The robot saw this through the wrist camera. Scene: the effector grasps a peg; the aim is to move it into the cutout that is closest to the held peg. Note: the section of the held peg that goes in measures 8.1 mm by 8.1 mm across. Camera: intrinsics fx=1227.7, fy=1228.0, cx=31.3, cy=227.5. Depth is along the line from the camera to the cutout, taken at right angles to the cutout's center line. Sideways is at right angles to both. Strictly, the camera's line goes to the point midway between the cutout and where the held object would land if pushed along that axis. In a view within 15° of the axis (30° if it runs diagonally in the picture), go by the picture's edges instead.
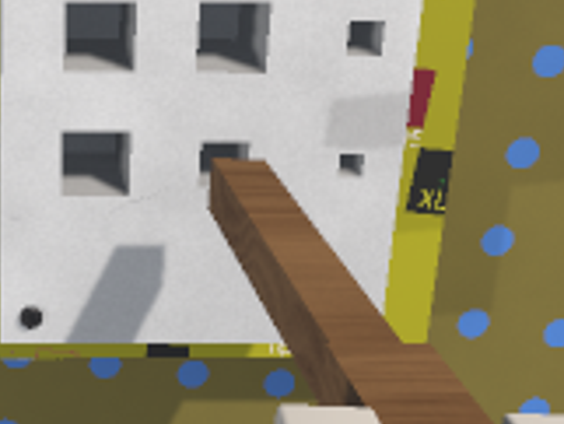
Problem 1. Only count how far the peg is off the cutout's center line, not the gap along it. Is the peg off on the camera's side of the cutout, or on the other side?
the camera's side
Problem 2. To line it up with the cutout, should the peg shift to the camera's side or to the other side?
the other side
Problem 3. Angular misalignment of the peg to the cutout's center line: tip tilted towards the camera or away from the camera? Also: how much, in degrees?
towards, 4 degrees
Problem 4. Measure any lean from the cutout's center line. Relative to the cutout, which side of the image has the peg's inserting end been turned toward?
Left
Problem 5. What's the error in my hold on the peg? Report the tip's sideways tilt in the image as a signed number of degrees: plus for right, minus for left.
-2°
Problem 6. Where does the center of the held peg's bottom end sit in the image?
(235,183)
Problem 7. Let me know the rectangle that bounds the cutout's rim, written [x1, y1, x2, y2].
[198, 141, 250, 188]
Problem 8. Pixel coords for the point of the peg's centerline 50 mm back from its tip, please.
(338,340)
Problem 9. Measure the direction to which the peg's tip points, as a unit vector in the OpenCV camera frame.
[-0.09, -0.40, 0.91]
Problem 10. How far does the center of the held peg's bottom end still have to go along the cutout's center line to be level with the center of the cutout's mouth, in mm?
20.3 mm
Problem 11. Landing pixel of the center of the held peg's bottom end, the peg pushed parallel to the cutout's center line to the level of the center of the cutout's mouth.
(213,144)
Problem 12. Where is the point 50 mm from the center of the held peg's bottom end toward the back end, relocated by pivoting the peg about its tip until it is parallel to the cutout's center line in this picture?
(315,324)
